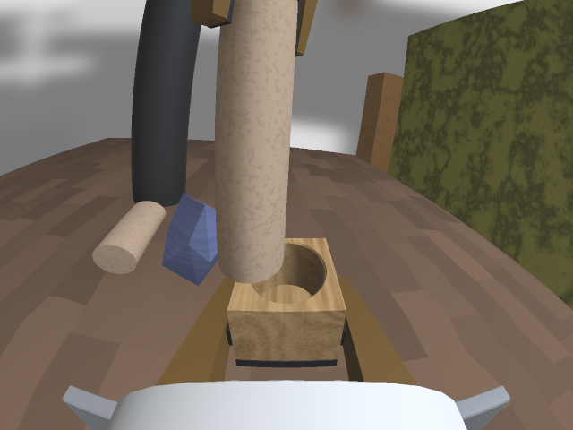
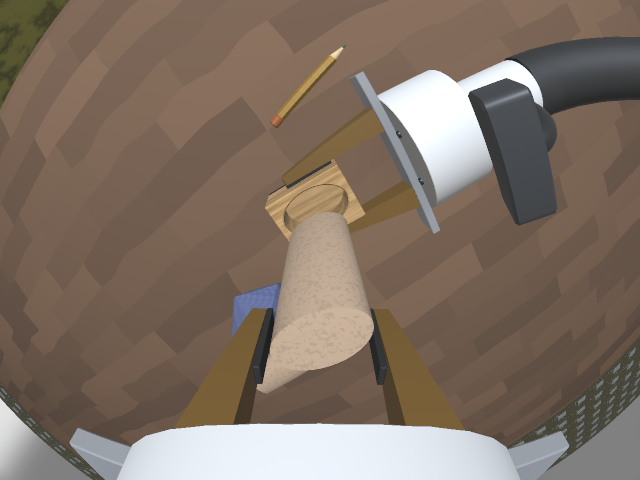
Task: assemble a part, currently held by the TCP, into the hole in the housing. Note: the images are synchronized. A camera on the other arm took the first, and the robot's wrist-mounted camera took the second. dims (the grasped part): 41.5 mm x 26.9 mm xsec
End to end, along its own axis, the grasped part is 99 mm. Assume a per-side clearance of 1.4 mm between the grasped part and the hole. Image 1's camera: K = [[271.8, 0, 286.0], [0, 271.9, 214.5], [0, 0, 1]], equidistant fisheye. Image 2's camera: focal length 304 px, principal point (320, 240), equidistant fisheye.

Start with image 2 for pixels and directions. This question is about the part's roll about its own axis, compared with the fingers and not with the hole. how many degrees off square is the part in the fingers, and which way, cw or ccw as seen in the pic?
32° ccw
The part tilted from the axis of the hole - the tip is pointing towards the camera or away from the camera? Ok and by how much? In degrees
2 degrees away
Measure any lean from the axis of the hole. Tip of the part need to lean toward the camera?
Yes
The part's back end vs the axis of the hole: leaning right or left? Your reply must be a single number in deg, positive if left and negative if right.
2
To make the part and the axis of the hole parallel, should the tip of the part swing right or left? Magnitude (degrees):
2 degrees left
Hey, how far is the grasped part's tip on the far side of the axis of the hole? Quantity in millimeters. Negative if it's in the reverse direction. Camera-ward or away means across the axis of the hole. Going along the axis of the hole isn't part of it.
16.2
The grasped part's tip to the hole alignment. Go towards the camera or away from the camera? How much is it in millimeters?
16.2 mm towards
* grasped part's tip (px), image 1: (251, 255)
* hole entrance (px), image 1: (286, 266)
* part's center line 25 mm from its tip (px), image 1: (251, 197)
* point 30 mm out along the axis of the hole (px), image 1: (286, 192)
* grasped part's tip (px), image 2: (318, 235)
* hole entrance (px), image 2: (315, 211)
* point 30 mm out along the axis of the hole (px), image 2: (318, 230)
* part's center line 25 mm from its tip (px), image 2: (318, 252)
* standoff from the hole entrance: 0.9 mm
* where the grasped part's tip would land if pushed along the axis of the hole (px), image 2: (318, 234)
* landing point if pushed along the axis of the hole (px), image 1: (251, 257)
